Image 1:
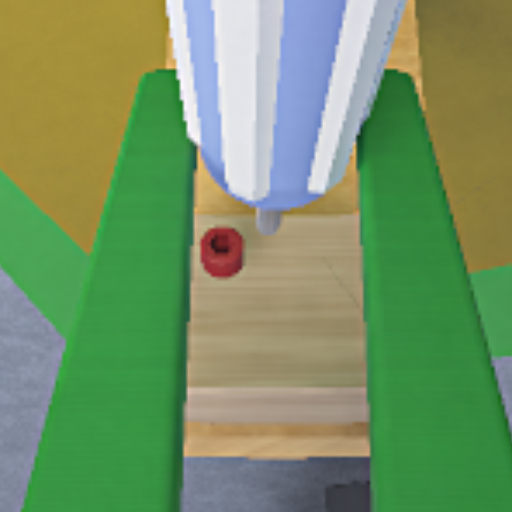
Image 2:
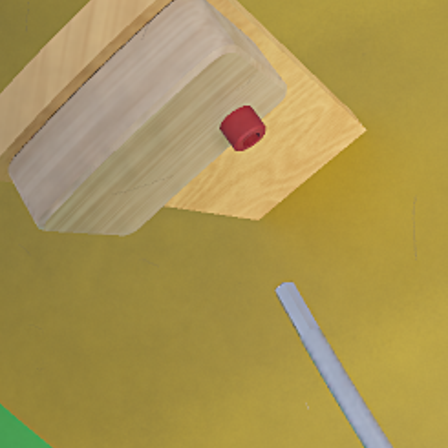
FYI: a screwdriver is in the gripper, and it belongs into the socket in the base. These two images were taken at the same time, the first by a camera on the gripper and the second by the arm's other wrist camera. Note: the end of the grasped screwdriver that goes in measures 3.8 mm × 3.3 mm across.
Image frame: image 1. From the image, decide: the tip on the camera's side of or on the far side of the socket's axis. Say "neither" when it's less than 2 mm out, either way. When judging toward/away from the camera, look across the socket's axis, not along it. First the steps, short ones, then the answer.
Image 1: tip at (268, 224), socket at (221, 243)
Image 2: tip at (283, 287), socket at (251, 139)
Let g be the gap along the axis, d the offset away from image 1's camera, and s the offset to the right in image 1
s ≈ 7.6 mm
In image 1 it looks 2.4 mm out along the axis: 0.51 g + 0.86 d - 0.03 s = 2.4
In image 2 it looks 22.9 mm out along the axis: 0.94 g + 0.34 d + 0.08 s = 22.9
Solving: g = 28.8 mm, d = -14.0 mm
Final answer: Camera's side
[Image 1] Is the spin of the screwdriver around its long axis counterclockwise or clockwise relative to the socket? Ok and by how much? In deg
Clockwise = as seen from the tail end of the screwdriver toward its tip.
Hard to tell from this view: probably between 36 deg clockwise and 7 deg counterclockwise. A closer look or another angle would help.
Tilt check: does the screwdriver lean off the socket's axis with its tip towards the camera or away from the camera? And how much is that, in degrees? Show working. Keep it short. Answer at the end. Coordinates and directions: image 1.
If it were straight, the screwdriver would be seen about 31° from end-on
It's seen about 11° from end-on
Its tail end leans 31 - 11 = 20° towards the camera, so its tip points away from the camera
Final answer: Away, 20 deg
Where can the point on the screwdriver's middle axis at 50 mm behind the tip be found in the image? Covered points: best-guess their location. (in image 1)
(275, 139)
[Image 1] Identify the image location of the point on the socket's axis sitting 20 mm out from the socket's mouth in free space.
(217, 180)
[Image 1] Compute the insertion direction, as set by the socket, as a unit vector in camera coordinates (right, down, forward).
[0.00, 0.62, 0.79]
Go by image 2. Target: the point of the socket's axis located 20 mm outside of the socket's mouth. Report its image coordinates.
(311, 220)
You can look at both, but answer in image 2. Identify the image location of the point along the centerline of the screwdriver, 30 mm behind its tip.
(373, 438)
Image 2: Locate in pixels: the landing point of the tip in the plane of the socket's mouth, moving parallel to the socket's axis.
(190, 157)
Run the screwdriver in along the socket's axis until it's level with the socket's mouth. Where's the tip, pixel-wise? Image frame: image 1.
(269, 313)
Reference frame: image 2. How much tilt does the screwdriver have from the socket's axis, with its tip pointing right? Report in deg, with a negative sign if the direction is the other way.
+6
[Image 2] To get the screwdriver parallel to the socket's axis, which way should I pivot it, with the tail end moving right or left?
Right
